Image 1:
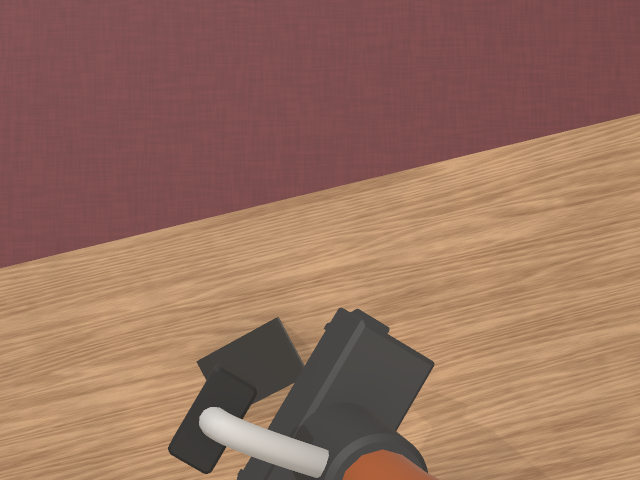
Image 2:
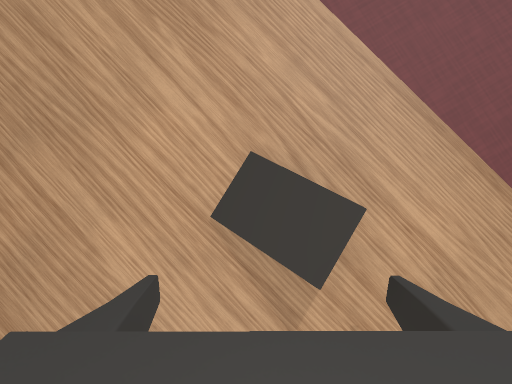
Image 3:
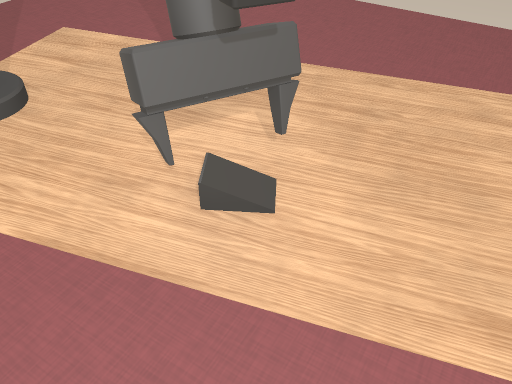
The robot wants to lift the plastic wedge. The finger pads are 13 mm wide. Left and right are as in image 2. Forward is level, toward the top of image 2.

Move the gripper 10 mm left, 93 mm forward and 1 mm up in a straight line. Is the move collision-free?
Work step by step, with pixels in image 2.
Path of the gripper's tip: (274, 288) to (250, 78)
Height above the table: 26 mm to 27 mm
Nothing is in the way.
Answer: Yes
